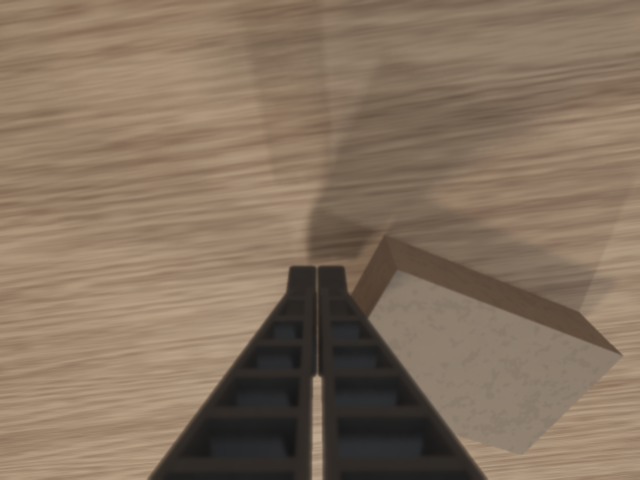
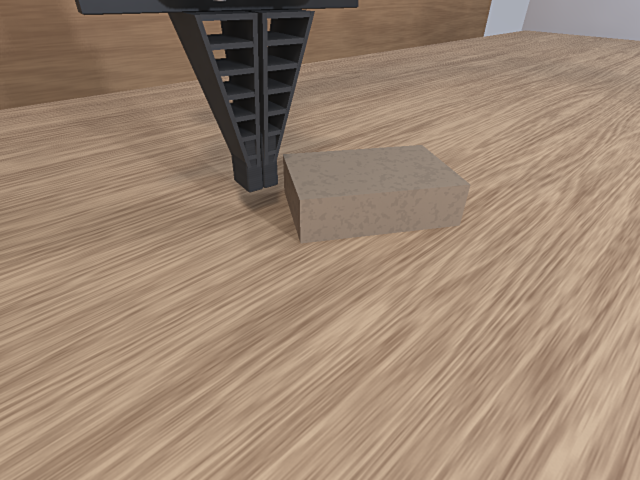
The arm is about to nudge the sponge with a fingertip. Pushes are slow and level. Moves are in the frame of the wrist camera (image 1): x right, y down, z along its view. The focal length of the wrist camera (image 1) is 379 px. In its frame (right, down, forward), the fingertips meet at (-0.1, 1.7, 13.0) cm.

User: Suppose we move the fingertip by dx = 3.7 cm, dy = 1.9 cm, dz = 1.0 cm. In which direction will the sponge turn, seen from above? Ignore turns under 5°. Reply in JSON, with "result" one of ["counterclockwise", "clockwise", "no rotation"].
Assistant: {"result": "no rotation"}

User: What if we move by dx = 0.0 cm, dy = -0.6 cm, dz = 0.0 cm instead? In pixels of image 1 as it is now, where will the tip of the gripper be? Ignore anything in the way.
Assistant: (317, 270)

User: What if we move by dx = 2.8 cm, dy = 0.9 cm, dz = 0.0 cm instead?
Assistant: (397, 315)

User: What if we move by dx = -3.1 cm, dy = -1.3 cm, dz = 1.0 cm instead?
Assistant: (232, 249)
